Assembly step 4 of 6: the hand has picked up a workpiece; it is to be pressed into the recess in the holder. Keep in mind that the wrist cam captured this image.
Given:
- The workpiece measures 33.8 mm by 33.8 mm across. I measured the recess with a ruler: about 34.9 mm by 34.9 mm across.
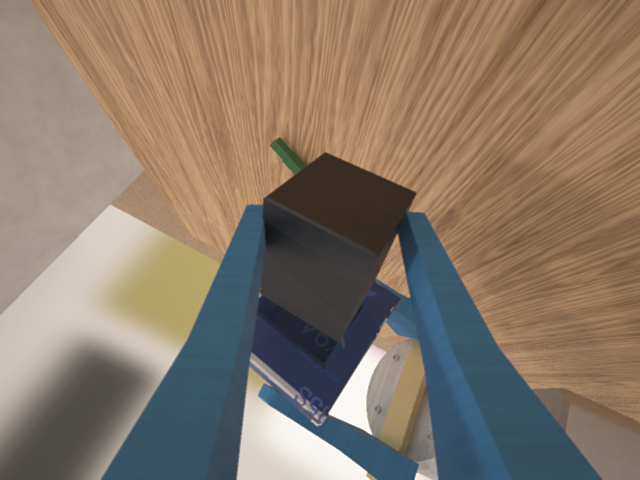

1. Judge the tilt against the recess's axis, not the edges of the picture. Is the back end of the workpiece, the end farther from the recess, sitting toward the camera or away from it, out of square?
Away from it
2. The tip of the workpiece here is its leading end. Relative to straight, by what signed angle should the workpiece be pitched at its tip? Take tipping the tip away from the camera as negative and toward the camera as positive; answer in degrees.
-11.7°
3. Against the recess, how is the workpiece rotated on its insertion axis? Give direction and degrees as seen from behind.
Anticlockwise 4.9°
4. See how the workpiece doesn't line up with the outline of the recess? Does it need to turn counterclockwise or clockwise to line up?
clockwise
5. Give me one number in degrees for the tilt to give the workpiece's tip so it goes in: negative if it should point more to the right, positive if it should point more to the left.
-2.2°
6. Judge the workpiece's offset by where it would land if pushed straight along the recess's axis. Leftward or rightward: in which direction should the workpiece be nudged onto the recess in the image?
Leftward
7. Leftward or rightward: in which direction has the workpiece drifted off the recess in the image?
Rightward
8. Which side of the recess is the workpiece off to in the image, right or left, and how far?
Right, 1 mm
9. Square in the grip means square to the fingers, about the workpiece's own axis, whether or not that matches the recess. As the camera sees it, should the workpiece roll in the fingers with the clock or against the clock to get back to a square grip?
against the clock
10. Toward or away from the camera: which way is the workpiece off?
Away from the camera
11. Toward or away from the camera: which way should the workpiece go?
Toward the camera
